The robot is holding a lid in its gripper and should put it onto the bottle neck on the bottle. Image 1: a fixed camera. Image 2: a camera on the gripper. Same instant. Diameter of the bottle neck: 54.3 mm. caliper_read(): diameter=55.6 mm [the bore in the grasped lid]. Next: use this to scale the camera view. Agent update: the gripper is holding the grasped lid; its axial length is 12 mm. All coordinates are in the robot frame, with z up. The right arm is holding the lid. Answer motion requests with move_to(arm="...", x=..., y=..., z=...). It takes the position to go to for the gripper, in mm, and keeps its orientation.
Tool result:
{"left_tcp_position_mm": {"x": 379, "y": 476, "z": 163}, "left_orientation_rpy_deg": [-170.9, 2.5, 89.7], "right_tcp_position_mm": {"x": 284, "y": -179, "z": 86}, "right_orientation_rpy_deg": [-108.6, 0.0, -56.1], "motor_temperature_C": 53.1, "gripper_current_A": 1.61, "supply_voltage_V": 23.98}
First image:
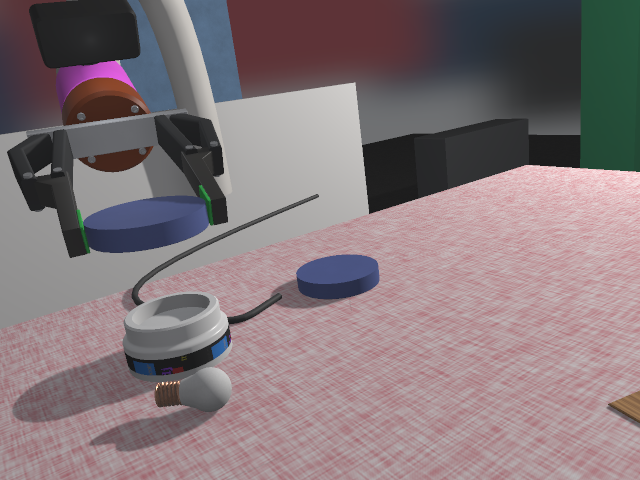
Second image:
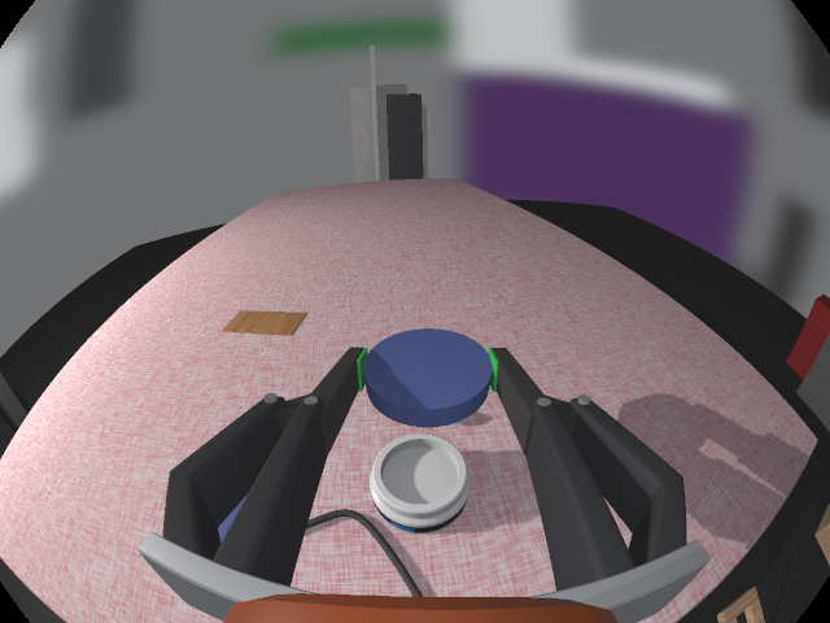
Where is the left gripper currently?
{"x": 379, "y": 476, "z": 163}
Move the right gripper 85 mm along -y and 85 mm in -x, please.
move_to(arm="right", x=199, y=-264, z=86)
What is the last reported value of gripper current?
1.61 A
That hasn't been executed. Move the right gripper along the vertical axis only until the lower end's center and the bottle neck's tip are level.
move_to(arm="right", x=284, y=-179, z=34)
